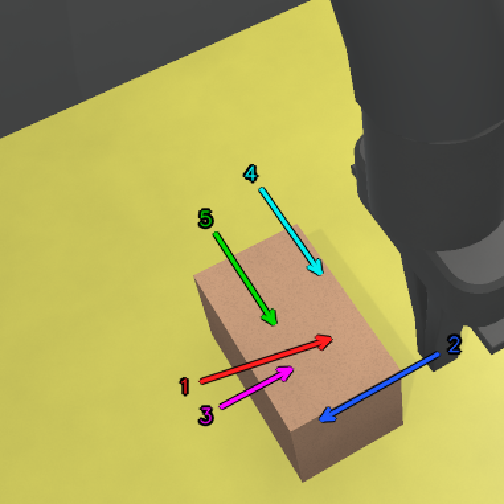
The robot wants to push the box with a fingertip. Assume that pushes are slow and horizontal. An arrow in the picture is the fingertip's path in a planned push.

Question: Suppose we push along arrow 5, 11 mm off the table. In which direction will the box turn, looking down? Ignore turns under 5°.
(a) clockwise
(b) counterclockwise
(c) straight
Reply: c
